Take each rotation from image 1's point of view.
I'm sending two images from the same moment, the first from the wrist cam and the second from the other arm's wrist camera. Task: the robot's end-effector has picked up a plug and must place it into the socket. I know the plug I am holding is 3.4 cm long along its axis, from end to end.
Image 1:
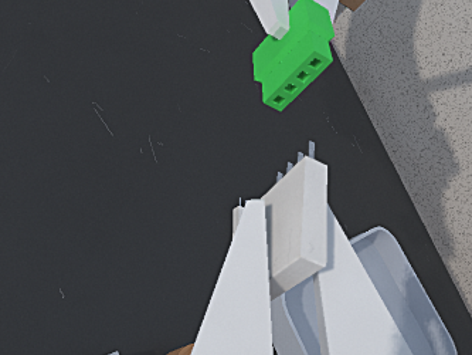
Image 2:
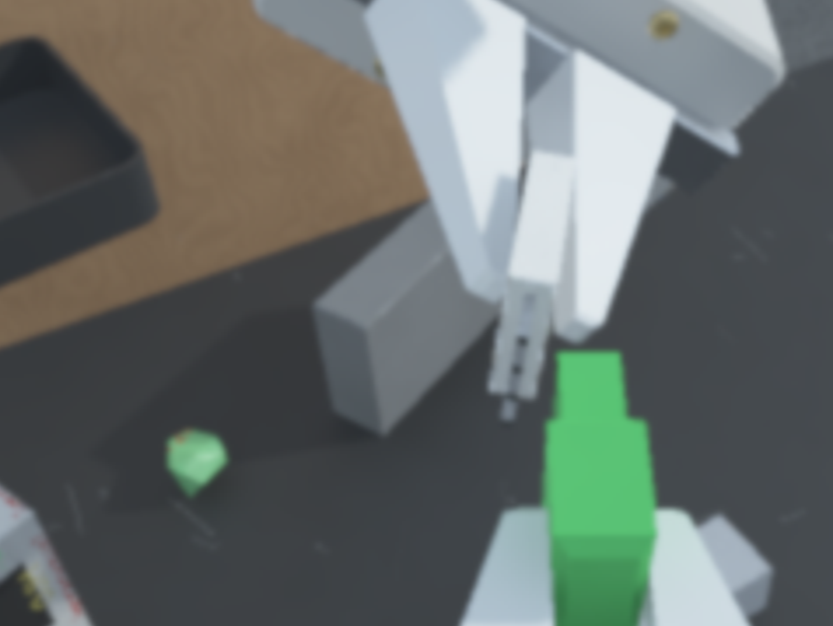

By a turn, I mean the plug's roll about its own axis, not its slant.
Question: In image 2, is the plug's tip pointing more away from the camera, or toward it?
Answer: Toward
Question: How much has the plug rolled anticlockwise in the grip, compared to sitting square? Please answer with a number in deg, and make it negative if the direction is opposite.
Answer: -29
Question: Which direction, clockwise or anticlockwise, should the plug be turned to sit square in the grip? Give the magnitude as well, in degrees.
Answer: 29° anticlockwise
